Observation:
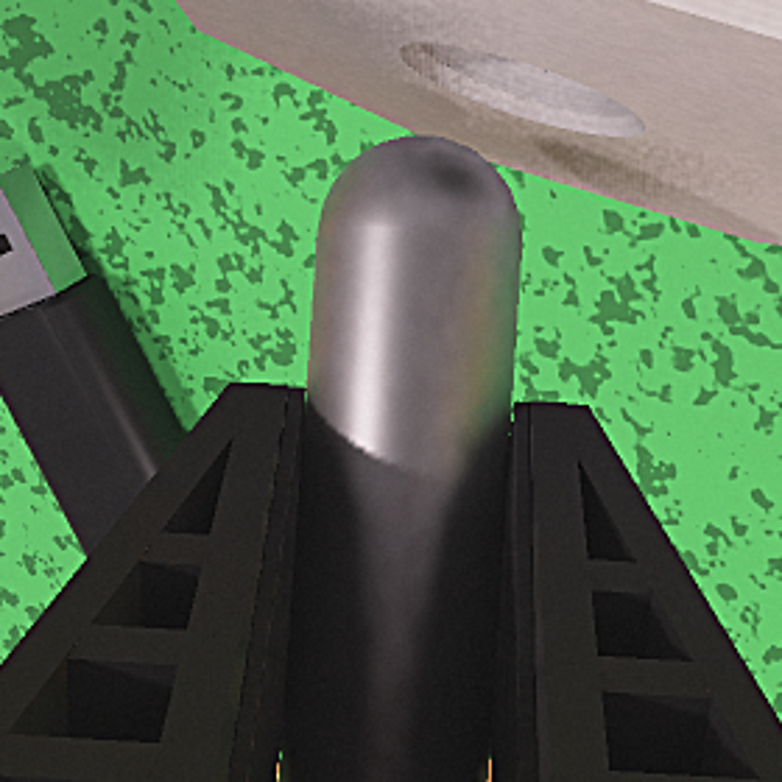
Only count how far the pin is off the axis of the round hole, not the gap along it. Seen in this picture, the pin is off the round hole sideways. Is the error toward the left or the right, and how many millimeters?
Toward the left, 4.1 mm
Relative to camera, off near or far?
Far
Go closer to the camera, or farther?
Closer.
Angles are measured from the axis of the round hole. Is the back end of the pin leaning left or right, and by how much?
Right, 14°
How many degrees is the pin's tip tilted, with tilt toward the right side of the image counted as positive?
-14°
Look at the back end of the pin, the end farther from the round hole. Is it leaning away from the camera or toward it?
Away
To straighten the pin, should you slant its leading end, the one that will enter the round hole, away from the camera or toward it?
away
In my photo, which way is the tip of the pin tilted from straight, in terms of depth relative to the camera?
Toward the camera
